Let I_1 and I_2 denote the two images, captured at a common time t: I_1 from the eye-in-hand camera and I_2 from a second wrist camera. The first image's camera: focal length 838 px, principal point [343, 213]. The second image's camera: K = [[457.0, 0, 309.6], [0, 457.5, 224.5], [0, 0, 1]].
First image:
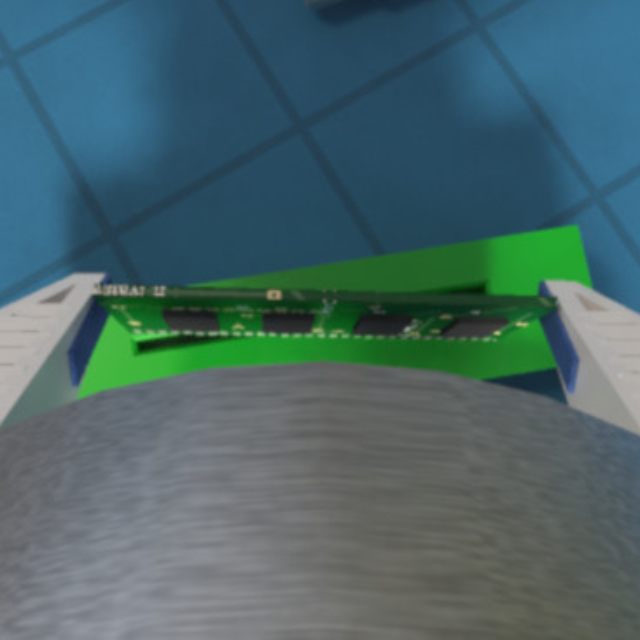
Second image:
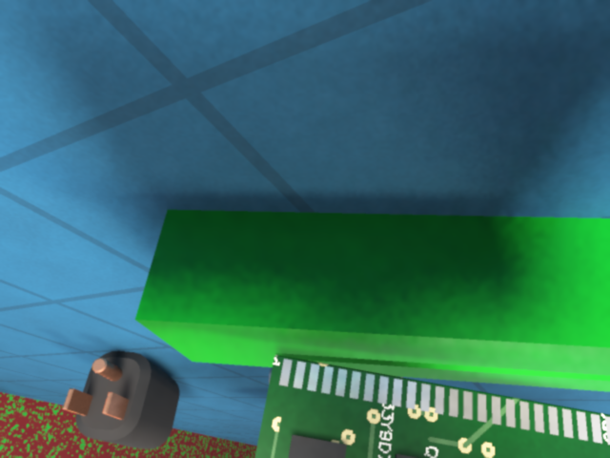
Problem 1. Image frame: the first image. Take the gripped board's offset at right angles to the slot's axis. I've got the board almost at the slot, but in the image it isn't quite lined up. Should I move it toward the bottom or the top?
top
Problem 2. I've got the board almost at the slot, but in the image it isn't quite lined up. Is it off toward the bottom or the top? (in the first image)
bottom
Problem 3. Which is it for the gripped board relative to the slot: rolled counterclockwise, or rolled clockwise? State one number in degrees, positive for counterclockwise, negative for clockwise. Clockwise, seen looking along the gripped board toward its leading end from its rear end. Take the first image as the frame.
-10
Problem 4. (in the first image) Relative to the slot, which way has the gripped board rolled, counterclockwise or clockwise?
Clockwise
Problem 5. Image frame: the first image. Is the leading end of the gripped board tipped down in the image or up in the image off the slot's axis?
Down
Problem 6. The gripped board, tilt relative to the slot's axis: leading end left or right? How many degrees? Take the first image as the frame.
Left, 4 degrees
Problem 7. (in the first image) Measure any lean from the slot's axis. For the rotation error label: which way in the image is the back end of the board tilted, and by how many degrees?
Right, 4°
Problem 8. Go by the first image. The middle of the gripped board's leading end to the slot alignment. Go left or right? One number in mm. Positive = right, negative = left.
0
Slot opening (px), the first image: [313, 317]
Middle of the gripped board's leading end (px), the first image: [315, 332]
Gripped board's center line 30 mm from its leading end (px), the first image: [329, 299]
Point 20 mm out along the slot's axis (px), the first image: [312, 303]
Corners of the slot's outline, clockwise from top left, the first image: [139, 339], [482, 285], [484, 295], [141, 350]
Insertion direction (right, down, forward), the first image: [-0.03, 0.23, 0.97]
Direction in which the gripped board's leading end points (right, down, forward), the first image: [-0.09, 0.28, 0.95]
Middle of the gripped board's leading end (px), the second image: [485, 393]
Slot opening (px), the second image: [478, 369]
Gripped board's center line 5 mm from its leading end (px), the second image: [485, 430]
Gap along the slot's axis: 4 mm
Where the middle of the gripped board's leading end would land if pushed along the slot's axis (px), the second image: [482, 364]
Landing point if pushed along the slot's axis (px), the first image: [315, 334]
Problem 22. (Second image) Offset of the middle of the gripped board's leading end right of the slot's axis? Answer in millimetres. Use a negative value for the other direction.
1
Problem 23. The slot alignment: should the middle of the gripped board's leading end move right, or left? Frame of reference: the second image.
Left
